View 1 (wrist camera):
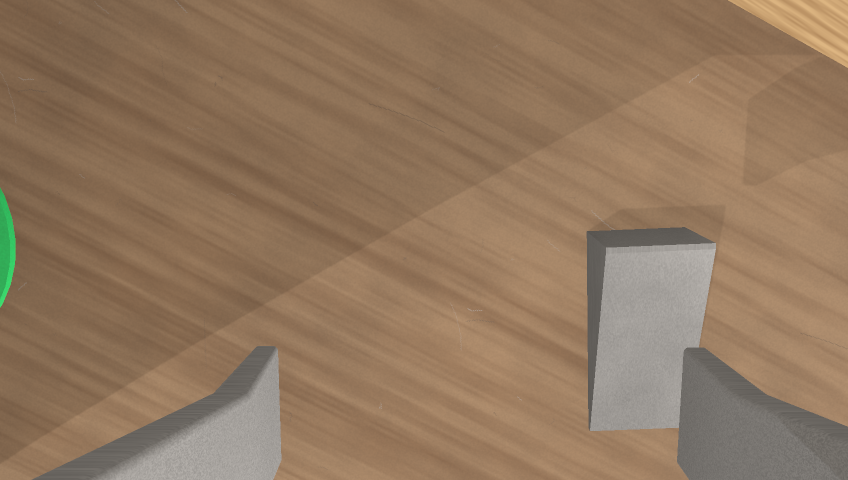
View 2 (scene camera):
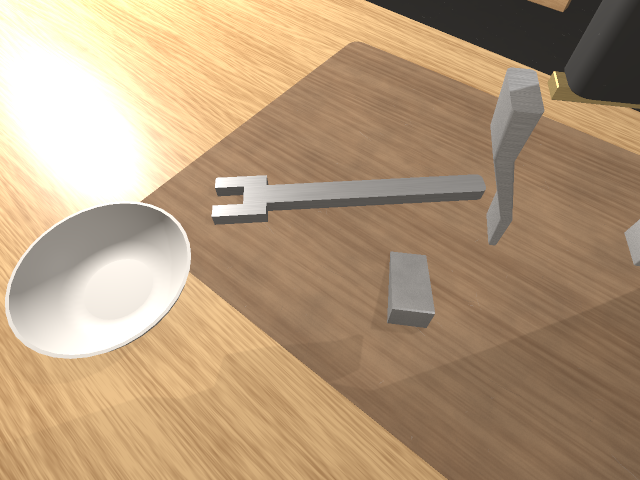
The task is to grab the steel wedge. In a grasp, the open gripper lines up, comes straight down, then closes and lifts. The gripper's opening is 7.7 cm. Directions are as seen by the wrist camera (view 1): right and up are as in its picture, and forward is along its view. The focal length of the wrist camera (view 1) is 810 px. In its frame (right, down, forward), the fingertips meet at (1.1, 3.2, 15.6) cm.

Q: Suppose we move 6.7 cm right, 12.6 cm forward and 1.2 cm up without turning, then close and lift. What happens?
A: It's held firmly, and lifts cleanly.

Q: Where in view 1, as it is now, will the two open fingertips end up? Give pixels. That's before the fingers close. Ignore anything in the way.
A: (536, 296) and (757, 297)

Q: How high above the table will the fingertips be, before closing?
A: 1.8 cm

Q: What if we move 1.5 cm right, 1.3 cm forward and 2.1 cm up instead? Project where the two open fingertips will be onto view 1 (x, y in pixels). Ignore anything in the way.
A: (364, 292) and (733, 293)

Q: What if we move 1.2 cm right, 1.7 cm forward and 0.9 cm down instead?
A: (350, 432) and (710, 434)

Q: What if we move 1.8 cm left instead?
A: (186, 405) and (586, 407)

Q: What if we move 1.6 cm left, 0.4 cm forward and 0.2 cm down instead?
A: (204, 413) and (594, 414)
